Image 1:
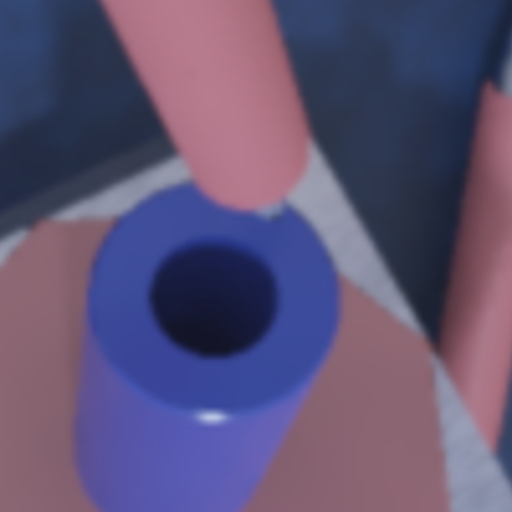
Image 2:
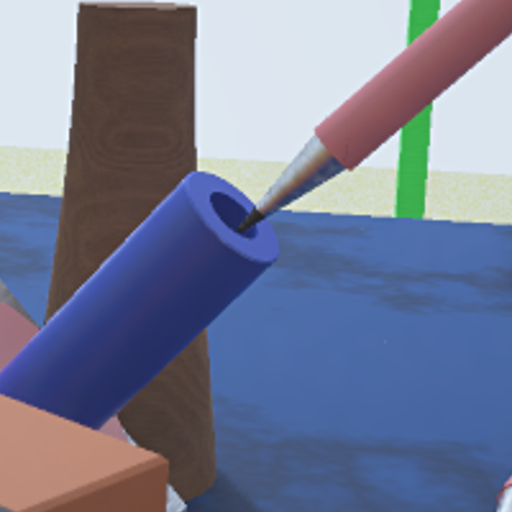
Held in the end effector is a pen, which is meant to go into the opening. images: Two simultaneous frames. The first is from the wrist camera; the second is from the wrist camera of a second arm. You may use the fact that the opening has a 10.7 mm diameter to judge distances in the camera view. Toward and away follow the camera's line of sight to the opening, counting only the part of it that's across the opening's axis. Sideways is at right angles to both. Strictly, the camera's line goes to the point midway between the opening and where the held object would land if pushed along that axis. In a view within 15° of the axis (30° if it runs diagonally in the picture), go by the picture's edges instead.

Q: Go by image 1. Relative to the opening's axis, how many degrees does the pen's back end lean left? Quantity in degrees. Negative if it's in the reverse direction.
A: 10
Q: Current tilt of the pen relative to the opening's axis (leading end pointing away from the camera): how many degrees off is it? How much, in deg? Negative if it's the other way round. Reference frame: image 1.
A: 7
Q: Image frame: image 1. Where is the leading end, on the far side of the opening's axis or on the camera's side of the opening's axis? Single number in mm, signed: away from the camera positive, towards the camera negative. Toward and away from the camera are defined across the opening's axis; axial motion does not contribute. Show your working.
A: Image 1: leading end at (275, 215), opening at (214, 296)
Image 2: leading end at (238, 231), opening at (234, 215)
Let g be the gap along the axis, d the offset away from image 1's camera, and s the offset to the right in image 1
s ≈ 2.6 mm
In image 1 it looks 7.9 mm out along the axis: 0.28 g + 0.96 d - 0.02 s = 7.9
In image 2 it looks -1.4 mm out along the axis: 0.92 g - 0.33 d - 0.23 s = -1.4
Solving: g = 1.9 mm, d = 7.7 mm
Answer: 7.7
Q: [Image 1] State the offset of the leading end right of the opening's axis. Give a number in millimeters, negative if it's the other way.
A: 2.6
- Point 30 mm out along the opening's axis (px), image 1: (248, 184)
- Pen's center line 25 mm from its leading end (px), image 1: (242, 133)
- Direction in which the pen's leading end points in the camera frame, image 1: [0.29, 0.20, 0.94]
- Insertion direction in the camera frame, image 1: [0.09, 0.26, 0.96]
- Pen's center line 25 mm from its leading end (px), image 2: (352, 132)
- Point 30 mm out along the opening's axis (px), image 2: (353, 95)
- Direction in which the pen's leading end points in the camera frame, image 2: [-0.70, 0.65, 0.28]
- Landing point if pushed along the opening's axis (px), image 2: (230, 238)
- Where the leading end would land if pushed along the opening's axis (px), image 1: (272, 222)
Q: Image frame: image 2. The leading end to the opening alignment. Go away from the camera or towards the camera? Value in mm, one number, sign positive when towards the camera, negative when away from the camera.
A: -7.9
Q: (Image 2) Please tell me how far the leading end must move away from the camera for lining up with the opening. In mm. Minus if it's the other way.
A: 7.9
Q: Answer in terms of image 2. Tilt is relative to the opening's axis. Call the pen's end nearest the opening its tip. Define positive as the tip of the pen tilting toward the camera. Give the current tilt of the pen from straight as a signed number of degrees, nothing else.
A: 11
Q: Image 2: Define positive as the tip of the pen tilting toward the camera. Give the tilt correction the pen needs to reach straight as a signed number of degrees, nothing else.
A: -11
